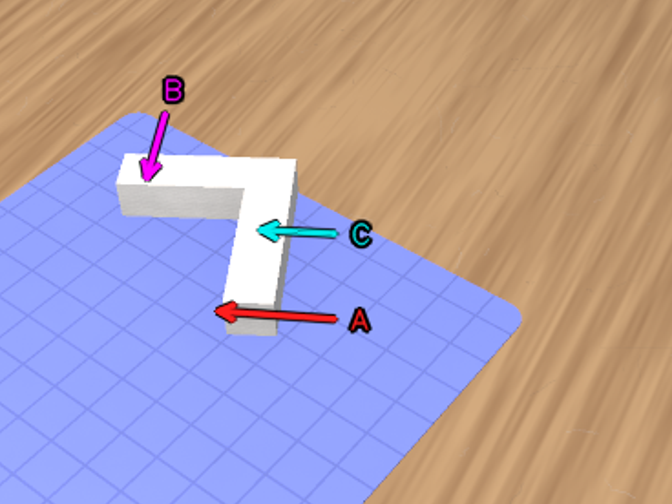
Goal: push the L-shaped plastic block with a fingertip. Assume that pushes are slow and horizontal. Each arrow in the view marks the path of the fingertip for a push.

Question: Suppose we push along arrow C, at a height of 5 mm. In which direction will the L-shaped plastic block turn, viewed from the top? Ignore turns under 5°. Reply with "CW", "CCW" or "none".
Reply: none
